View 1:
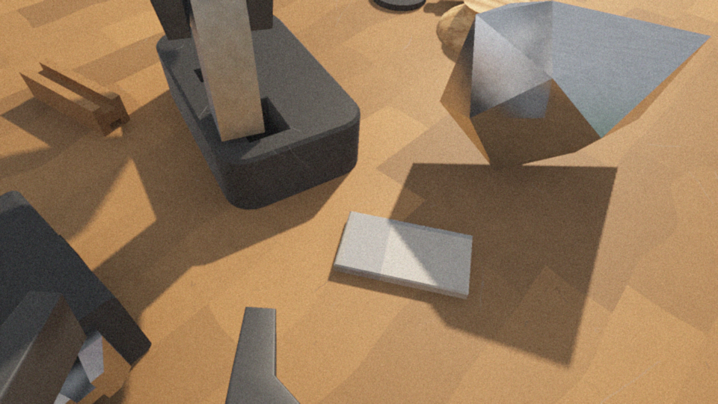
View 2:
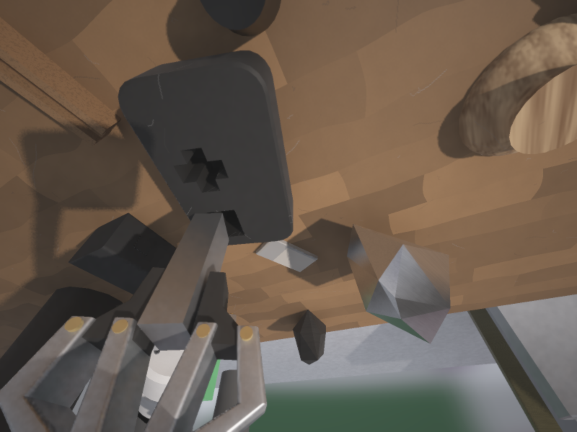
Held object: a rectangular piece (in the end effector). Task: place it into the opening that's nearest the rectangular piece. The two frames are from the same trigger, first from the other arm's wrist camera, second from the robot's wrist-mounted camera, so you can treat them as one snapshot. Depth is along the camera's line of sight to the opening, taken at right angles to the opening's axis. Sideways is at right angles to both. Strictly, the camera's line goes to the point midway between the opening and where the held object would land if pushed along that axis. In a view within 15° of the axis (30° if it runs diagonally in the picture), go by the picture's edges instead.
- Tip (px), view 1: x=237, y=121
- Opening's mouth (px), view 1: x=258, y=118
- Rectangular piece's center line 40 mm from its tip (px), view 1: x=217, y=15
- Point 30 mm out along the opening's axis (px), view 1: x=247, y=49
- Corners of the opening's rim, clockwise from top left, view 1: x=228, y=108, x=266, y=96, x=289, y=128, x=249, y=142
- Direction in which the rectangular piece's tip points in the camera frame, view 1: [-0.02, 0.72, 0.69]
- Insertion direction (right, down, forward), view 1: [-0.04, 0.63, 0.77]
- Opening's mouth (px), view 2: x=226, y=224
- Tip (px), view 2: x=212, y=227
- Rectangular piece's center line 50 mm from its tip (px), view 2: x=184, y=302
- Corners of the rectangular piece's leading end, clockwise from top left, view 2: x=194, y=213, x=222, y=213, x=228, y=240, x=203, y=240
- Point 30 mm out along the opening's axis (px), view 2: x=214, y=266
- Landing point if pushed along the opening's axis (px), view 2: x=213, y=225
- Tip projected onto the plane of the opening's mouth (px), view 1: x=237, y=124

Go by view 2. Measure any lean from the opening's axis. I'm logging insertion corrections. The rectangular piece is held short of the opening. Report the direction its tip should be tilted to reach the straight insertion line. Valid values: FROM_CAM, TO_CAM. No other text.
TO_CAM

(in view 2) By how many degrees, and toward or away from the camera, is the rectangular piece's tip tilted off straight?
6 degrees, away from the camera.

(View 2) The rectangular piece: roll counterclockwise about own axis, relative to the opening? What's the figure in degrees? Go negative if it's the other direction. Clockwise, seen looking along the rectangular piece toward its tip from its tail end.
-7

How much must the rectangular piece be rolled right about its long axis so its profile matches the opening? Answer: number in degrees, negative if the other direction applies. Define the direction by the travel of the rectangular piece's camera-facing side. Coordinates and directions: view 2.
-7

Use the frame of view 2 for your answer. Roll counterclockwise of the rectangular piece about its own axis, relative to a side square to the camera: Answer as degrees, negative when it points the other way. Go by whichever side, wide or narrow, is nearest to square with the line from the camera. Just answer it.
27

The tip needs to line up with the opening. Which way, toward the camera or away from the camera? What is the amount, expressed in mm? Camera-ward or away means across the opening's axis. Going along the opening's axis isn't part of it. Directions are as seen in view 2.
Toward, 4.1 mm

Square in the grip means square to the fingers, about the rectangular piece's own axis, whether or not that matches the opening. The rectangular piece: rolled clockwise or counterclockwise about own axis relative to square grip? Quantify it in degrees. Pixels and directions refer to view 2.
Counterclockwise, 7 deg

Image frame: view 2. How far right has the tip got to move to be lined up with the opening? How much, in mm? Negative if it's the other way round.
7.3

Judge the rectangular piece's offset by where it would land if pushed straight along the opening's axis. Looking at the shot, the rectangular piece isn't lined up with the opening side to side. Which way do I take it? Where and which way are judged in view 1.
Right
